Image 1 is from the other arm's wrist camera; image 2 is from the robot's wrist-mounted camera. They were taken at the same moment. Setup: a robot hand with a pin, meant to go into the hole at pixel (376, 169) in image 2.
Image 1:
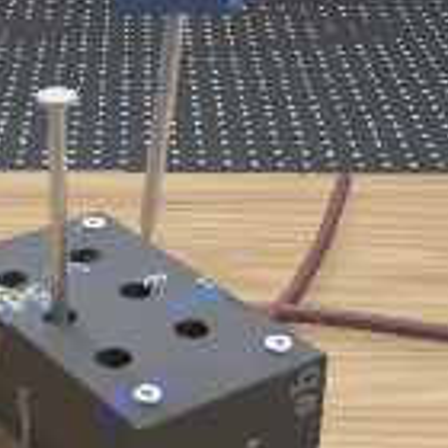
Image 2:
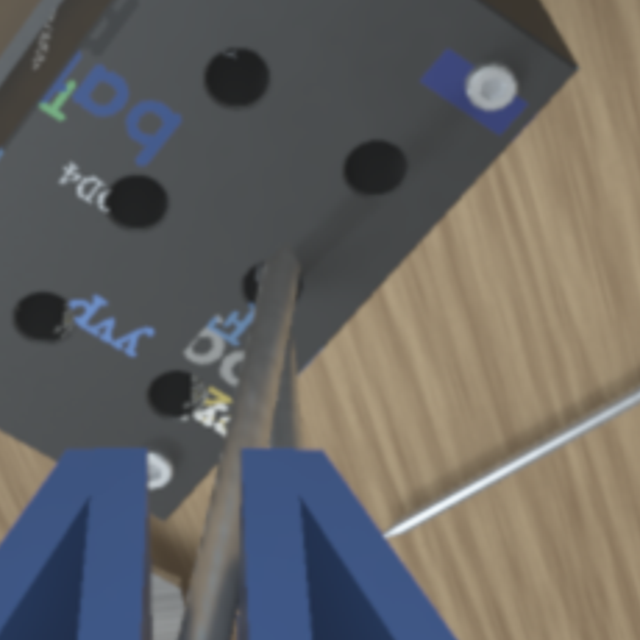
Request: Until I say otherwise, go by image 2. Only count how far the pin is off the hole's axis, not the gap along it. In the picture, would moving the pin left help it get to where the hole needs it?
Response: No
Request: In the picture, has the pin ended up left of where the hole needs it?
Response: Yes
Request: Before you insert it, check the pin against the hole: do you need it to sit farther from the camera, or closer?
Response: Farther
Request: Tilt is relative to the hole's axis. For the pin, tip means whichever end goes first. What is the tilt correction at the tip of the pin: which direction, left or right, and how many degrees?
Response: Left, 8°
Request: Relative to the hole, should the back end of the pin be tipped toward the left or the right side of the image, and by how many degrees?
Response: Toward the right side, 8 degrees
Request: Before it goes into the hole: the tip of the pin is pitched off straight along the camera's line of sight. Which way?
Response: Away from the lens
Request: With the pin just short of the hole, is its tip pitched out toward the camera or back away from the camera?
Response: Back away from the camera
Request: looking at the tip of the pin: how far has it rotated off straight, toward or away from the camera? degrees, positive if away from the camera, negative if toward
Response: +5°
